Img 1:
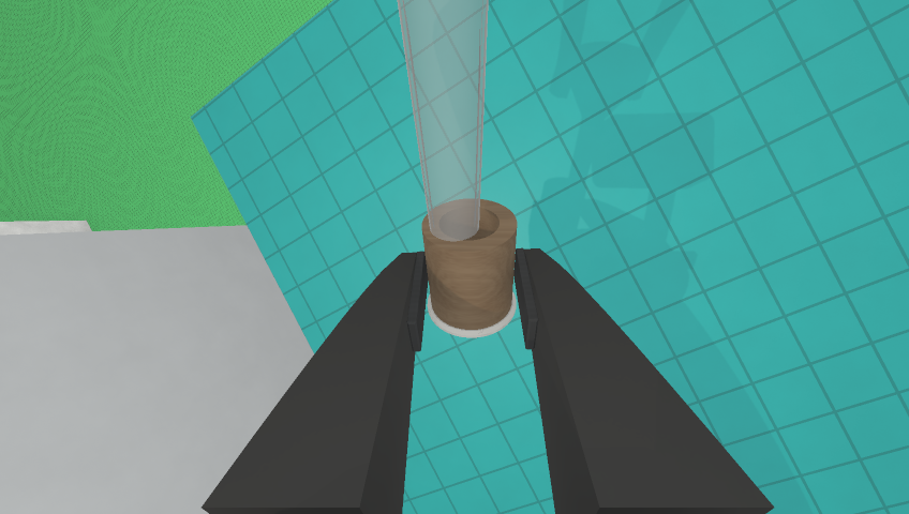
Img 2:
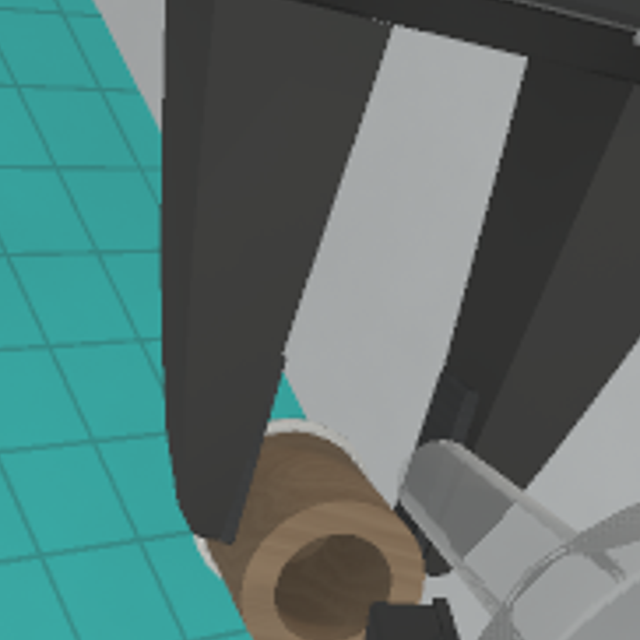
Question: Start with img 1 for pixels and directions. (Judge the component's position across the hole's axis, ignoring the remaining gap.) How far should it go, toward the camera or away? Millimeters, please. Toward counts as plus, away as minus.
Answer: -23.7 mm

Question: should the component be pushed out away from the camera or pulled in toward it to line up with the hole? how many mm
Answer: pushed out away from the camera, 23.7 mm

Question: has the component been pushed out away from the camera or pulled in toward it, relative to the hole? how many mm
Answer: pulled in toward the camera, 23.7 mm

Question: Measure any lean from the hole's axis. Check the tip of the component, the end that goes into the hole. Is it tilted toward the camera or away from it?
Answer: Away from it

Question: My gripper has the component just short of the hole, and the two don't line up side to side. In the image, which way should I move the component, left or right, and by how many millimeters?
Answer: Right, 3.8 mm

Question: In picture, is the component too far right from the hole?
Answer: No

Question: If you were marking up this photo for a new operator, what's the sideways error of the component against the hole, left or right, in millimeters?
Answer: Left, 3.8 mm
